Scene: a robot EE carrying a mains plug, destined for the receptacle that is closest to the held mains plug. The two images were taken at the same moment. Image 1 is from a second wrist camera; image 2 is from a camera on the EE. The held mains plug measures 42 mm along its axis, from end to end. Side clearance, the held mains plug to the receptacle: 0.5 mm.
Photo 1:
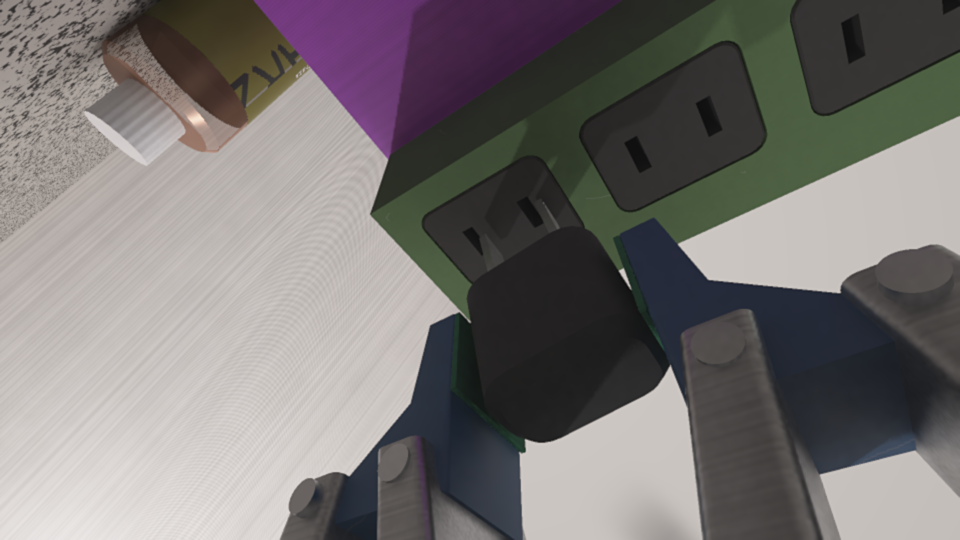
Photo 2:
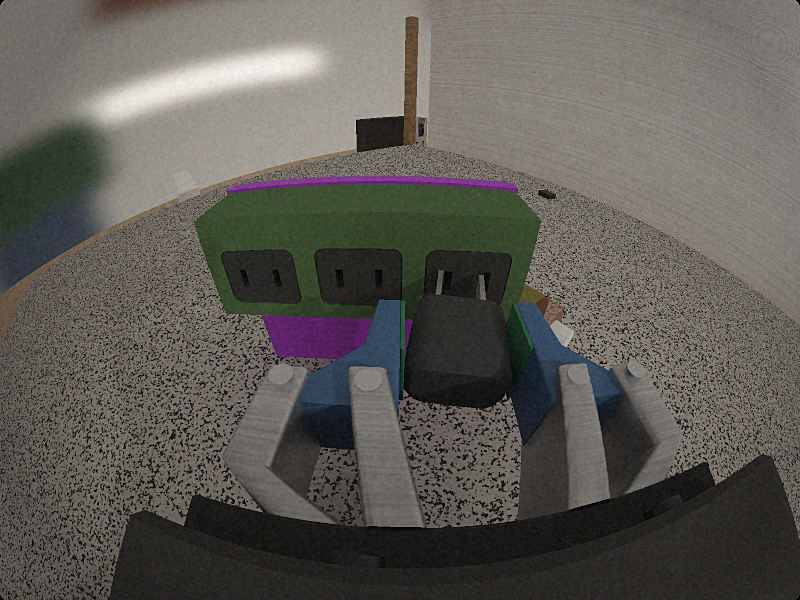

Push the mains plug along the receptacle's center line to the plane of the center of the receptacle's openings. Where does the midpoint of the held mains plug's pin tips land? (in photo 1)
[517, 225]
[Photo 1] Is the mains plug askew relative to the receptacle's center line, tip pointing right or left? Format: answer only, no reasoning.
left
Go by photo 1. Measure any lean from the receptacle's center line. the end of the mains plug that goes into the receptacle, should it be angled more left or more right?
right
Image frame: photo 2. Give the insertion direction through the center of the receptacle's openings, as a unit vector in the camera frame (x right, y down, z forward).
[0.02, -0.62, 0.78]
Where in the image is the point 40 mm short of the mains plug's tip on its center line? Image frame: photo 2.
[455, 382]
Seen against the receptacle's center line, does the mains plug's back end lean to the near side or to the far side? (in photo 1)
near side
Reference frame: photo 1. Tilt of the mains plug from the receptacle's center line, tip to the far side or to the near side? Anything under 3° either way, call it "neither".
far side
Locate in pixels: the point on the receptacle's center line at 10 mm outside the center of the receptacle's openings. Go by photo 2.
[472, 300]
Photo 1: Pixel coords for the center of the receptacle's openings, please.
[503, 227]
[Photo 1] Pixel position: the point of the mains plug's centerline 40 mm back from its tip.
[576, 379]
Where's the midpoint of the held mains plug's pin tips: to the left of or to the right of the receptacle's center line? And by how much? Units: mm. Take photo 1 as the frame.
right, 2.8 mm
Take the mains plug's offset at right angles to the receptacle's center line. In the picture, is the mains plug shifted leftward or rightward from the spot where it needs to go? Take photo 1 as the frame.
It's shifted rightward.
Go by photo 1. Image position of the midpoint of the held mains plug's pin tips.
[517, 228]
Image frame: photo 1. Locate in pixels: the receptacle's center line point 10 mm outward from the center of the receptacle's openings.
[505, 257]
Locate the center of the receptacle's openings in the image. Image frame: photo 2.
[466, 281]
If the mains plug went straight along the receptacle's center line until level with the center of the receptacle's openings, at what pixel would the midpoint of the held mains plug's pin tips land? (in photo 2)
[459, 278]
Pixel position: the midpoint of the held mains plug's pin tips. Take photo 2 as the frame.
[460, 280]
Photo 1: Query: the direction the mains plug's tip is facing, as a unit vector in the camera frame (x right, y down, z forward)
[-0.11, -0.55, 0.83]
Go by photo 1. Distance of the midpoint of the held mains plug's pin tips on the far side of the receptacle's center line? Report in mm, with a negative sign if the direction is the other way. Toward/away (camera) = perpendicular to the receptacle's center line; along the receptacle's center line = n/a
-0.2
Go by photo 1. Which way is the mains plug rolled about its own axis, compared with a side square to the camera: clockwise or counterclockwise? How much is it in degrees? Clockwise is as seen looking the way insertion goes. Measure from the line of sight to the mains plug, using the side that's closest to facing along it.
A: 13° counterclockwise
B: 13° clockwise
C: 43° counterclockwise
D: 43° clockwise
A
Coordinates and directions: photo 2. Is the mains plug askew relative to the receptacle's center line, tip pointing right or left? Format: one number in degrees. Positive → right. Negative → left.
8
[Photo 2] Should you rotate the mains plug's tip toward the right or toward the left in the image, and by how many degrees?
Toward the left, 8°
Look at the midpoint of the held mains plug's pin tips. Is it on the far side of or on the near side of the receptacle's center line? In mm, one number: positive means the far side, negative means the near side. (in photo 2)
-1.9
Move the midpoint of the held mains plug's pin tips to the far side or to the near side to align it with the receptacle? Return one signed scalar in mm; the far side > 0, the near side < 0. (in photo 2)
1.9
